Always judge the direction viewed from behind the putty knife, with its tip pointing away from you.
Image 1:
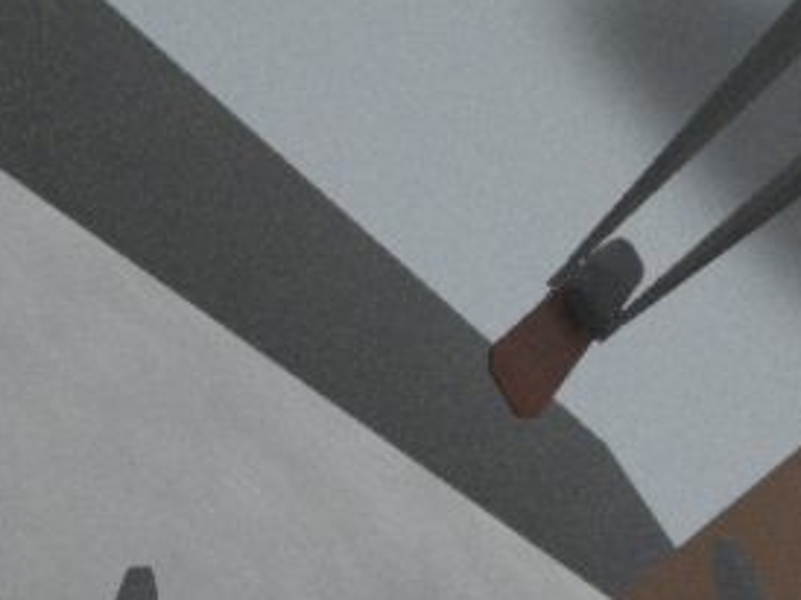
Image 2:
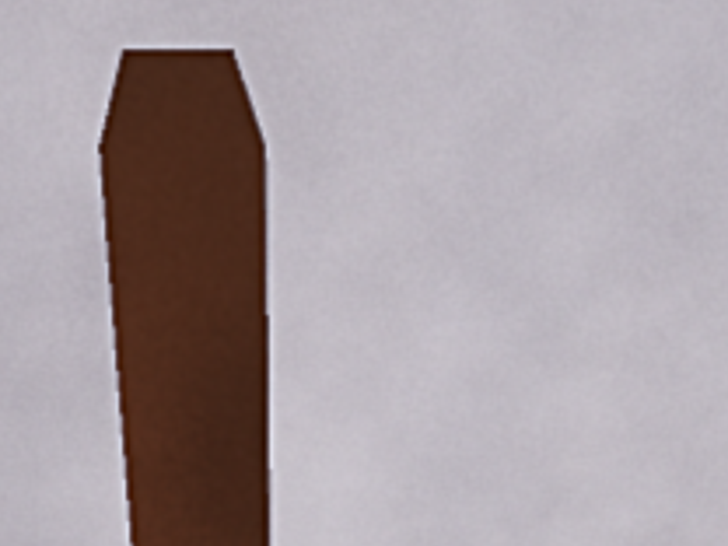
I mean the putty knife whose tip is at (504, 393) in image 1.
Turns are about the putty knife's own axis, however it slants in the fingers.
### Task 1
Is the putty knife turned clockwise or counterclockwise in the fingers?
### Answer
counterclockwise

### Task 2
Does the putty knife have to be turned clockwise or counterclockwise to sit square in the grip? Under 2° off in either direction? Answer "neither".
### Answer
clockwise
